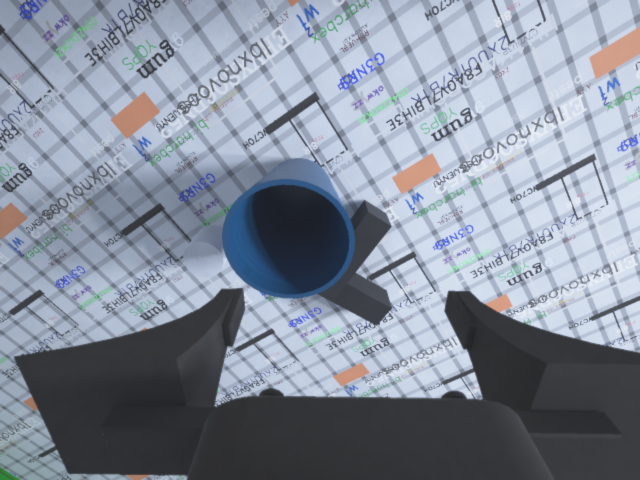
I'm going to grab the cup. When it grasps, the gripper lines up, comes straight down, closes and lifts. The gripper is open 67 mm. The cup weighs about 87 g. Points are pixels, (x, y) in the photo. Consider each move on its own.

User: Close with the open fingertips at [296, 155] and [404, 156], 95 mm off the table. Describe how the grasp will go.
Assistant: The fingers miss it, and close on air.

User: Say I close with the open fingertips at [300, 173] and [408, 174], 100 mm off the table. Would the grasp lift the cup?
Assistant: No

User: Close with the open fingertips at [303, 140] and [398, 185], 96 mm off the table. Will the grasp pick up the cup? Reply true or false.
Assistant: false
